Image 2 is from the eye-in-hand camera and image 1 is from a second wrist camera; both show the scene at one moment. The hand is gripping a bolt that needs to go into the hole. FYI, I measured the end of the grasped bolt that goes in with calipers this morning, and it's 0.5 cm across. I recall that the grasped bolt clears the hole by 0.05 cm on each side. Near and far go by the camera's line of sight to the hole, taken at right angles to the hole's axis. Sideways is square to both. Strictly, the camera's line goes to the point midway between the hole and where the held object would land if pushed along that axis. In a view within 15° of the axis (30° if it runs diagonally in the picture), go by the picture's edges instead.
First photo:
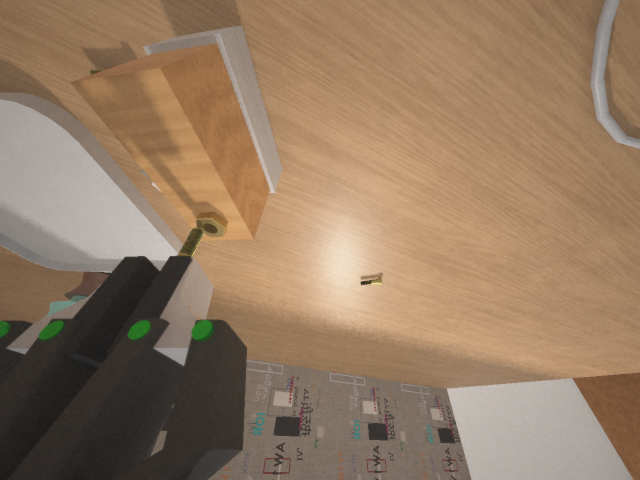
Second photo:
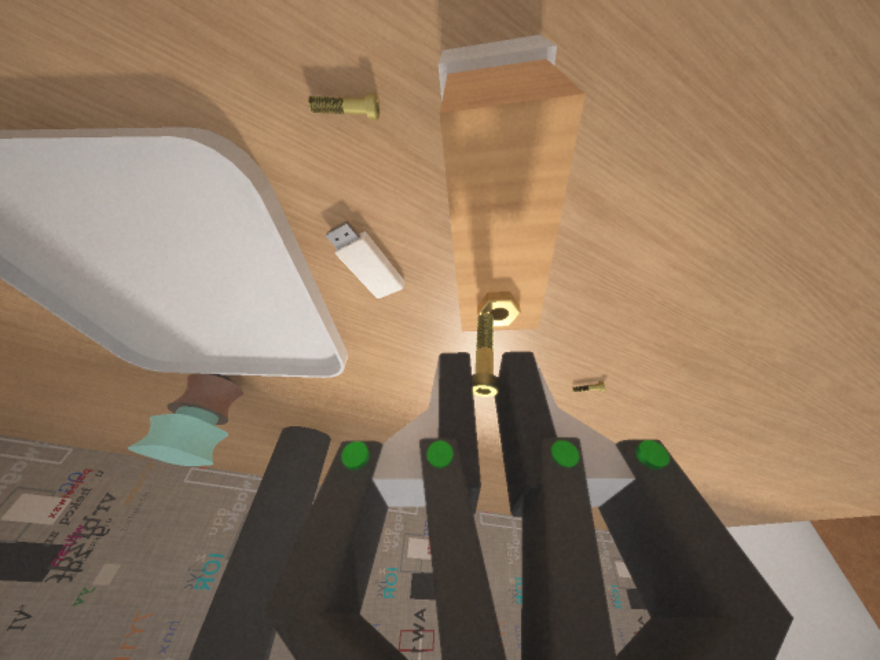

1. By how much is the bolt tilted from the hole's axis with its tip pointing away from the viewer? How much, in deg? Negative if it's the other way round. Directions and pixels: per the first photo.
-6
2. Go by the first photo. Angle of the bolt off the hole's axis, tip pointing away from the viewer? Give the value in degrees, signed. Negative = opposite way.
-6
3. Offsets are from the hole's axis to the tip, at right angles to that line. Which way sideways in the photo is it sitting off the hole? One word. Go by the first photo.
left
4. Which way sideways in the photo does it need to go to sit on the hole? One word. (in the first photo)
right
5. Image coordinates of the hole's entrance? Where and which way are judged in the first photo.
[210, 228]
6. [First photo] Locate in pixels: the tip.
[198, 231]
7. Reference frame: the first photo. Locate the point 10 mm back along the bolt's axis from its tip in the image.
[187, 251]
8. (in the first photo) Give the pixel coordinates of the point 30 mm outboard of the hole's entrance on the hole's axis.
[174, 294]
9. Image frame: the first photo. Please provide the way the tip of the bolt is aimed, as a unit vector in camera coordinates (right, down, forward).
[0.11, -0.82, 0.57]
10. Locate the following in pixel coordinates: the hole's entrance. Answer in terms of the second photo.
[499, 314]
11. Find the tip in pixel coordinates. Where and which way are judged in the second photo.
[485, 317]
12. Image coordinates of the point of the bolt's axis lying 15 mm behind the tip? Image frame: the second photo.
[484, 361]
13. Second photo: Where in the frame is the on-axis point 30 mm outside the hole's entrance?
[508, 405]
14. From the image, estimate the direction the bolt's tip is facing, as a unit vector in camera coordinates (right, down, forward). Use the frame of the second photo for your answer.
[0.11, -0.82, 0.57]
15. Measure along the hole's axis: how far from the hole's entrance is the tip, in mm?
1.7 mm
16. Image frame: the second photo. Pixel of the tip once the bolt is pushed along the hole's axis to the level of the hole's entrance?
[485, 313]
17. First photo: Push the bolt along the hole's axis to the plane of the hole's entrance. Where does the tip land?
[200, 228]
